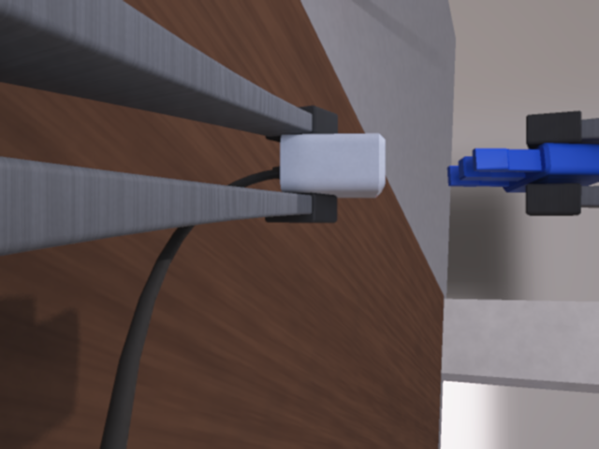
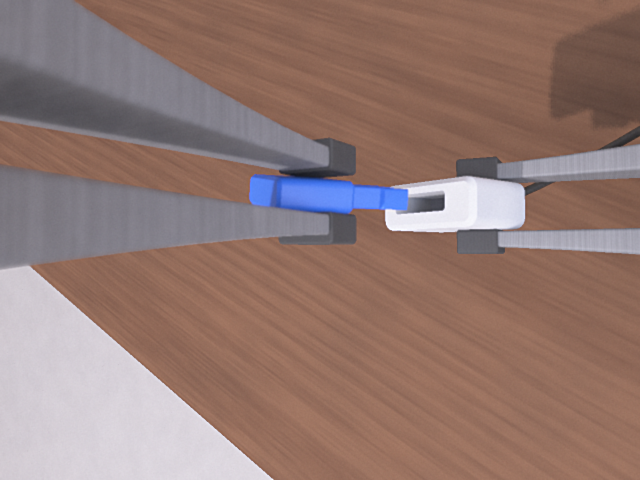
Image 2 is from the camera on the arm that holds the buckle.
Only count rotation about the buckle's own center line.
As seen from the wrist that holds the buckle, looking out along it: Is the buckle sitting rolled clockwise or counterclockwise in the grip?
Clockwise

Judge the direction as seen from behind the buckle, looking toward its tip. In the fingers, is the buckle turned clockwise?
Yes

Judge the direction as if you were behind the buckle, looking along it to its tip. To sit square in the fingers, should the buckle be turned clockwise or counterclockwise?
Counterclockwise

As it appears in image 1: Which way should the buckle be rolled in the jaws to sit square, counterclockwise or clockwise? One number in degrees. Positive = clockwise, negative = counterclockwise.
10
